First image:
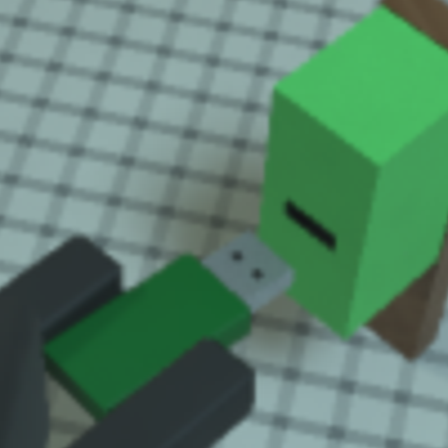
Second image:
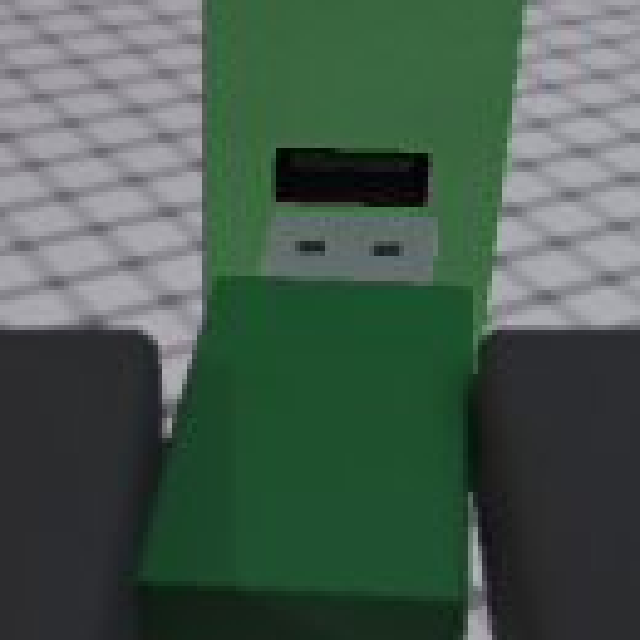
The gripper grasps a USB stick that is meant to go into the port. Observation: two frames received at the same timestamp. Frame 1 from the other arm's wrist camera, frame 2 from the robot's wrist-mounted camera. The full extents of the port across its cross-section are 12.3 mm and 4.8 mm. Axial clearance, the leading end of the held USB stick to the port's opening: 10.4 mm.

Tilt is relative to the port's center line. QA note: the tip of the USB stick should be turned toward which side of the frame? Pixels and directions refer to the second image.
Left

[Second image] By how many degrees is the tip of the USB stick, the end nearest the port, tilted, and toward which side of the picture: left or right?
5° to the right

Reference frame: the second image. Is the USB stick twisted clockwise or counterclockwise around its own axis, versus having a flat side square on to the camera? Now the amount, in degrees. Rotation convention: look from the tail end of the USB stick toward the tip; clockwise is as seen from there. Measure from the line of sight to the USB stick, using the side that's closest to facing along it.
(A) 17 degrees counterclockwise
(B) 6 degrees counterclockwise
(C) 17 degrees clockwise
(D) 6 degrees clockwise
B

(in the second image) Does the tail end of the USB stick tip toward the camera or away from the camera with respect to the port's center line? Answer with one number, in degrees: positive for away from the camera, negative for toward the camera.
-1

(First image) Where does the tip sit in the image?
x=270, y=256

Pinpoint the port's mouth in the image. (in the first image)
x=310, y=225

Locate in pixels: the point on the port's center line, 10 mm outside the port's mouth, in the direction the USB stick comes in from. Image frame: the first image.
x=272, y=256

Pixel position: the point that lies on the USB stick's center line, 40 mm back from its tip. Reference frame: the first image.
x=93, y=377

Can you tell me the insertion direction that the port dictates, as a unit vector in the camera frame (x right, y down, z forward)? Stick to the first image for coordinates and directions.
[0.68, -0.61, 0.41]

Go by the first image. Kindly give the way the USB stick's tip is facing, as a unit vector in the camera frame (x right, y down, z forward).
[0.74, -0.55, 0.38]

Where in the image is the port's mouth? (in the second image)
x=351, y=177

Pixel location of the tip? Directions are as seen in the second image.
x=354, y=239

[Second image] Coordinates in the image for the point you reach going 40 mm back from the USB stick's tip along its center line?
x=303, y=592

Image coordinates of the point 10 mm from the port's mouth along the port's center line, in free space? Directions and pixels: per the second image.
x=353, y=237

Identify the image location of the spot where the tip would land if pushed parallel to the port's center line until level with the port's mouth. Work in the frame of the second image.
x=351, y=176

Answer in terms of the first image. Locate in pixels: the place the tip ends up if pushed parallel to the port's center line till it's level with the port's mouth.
x=310, y=224
